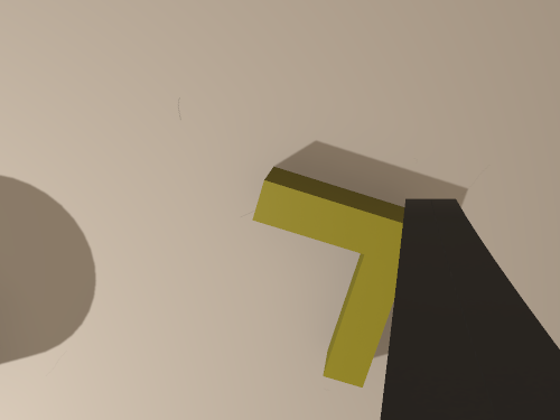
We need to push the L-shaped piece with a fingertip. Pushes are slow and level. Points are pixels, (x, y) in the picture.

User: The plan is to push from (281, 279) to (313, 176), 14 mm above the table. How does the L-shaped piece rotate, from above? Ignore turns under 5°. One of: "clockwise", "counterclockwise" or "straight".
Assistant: clockwise
